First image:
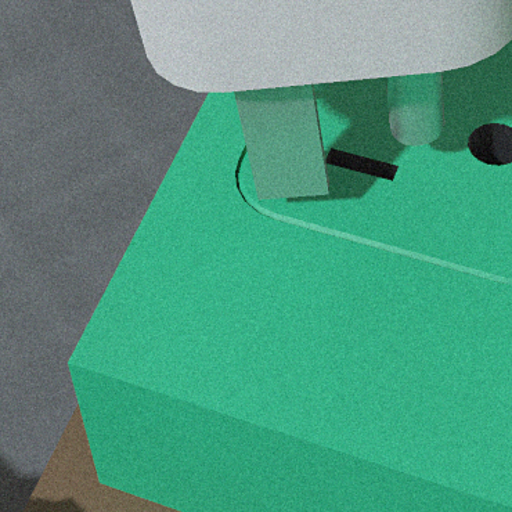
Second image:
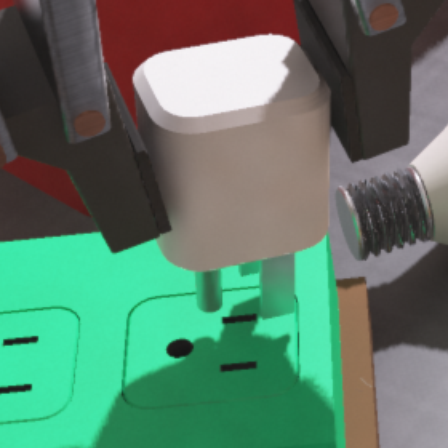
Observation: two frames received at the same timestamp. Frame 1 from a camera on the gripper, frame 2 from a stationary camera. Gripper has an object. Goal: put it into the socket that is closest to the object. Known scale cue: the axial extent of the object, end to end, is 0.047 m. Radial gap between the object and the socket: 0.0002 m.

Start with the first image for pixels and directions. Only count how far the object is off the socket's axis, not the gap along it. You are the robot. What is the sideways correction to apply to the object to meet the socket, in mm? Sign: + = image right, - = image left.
+7.5 mm
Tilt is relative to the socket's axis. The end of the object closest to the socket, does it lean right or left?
It leans right.
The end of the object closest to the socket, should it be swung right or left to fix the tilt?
It should be swung left.
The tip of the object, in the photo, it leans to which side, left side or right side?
right
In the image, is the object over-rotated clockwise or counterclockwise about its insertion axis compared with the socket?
counterclockwise
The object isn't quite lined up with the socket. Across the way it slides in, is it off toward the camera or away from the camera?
toward
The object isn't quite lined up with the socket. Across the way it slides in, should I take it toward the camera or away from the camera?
away
